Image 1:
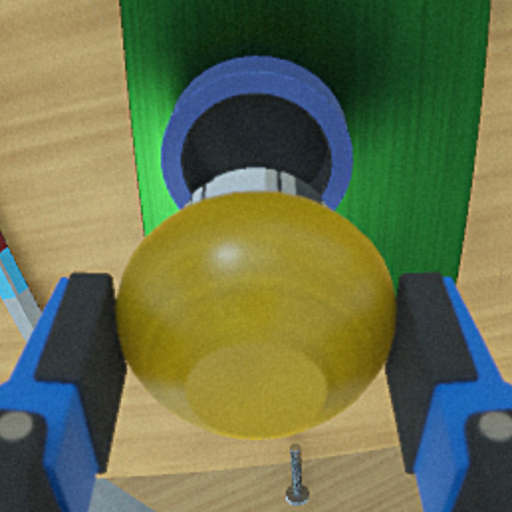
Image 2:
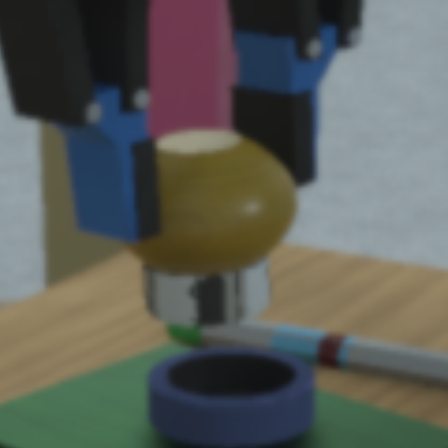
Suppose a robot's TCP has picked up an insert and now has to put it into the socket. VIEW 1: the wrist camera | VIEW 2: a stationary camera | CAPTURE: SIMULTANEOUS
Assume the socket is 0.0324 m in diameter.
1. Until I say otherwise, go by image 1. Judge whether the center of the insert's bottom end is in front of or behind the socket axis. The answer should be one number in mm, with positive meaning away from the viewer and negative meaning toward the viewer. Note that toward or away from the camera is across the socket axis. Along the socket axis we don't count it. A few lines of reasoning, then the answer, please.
Image 1: leading end at (256, 234), socket at (256, 164)
Image 2: leading end at (207, 306), socket at (230, 374)
Let g be the gap along the axis, d the offset away from image 1's camera, and s the offset to the right in image 1
s ≈ 0.8 mm
In image 1 it looks 14.1 mm out along the axis: 0.44 g + 0.9 d - 0.01 s = 14.1
In image 2 it looks 17.4 mm out along the axis: 0.94 g + 0.26 d - 0.23 s = 17.4
Solving: g = 16.6 mm, d = 7.6 mm
=> 7.6

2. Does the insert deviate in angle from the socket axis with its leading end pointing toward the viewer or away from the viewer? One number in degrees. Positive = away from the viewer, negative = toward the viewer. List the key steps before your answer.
Leading end at (256, 234)
30 mm back along its center line: (256, 333)
If it were straight, that would be at (250, 330)
The difference has a component of 3.4 px away from the viewer
At about 4.57 px/mm, that's 3.4 / 4.57 = 0.7 mm
Its tail end leans asin(0.7 / 30) = 1° that way, so its leading end points toward the viewer
=> -1

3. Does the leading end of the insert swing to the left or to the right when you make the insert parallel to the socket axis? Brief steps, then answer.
Leading end at (256, 234)
30 mm back along its center line: (256, 333)
If it were straight, that would be at (250, 330)
The difference has a component of 5.6 px to the right
At about 6.05 px/mm, that's 5.6 / 6.05 = 0.9 mm
Its tail end leans asin(0.9 / 30) = 2° that way, so its leading end points to the left
=> right
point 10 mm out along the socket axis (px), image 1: (254, 185)
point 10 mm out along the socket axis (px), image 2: (230, 337)
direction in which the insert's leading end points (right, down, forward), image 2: [0.09, 0.93, 0.36]
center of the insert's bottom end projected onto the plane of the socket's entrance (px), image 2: (208, 367)
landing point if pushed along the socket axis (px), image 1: (258, 195)
